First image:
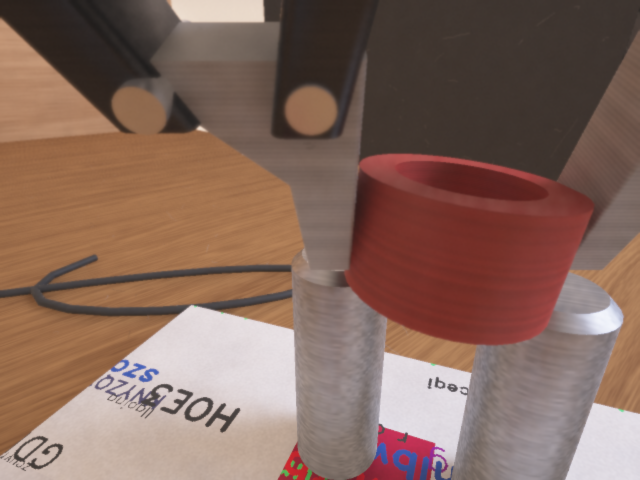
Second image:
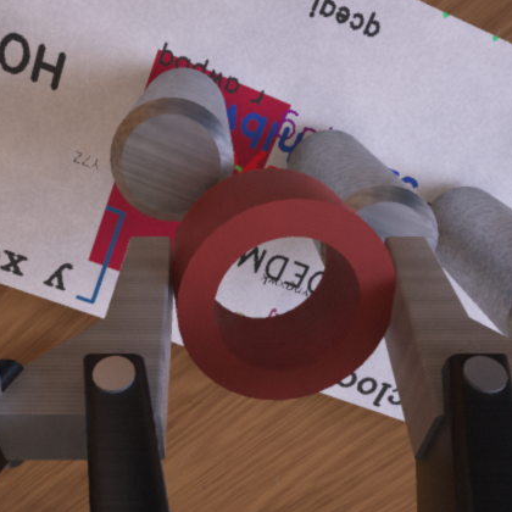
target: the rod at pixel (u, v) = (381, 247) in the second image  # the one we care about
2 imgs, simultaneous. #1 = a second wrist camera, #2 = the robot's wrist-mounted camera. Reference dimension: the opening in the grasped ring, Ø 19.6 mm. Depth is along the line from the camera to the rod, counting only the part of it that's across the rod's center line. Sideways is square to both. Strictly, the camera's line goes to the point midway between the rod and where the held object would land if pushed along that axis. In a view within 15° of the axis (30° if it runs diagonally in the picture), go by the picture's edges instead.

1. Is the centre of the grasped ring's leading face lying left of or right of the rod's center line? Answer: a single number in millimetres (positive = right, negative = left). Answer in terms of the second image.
-17.2
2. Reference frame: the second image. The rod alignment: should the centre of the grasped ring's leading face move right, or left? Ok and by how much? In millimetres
right, 17.2 mm
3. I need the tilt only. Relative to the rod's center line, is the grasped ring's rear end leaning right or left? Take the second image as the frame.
right
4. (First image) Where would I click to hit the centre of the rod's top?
[554, 287]
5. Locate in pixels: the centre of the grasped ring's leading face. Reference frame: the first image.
[440, 283]
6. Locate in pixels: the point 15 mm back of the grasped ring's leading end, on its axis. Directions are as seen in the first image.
[465, 187]
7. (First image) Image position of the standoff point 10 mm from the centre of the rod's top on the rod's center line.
[570, 227]
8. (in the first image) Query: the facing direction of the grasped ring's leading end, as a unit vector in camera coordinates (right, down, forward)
[-0.10, 0.91, 0.39]
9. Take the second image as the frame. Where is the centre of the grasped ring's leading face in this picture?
[264, 261]
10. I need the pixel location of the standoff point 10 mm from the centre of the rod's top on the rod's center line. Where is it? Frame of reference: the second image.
[399, 271]
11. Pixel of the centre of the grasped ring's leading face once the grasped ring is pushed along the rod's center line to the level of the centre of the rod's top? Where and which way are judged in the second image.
[263, 257]
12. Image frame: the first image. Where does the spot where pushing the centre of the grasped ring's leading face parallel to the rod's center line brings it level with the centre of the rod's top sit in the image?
[439, 293]
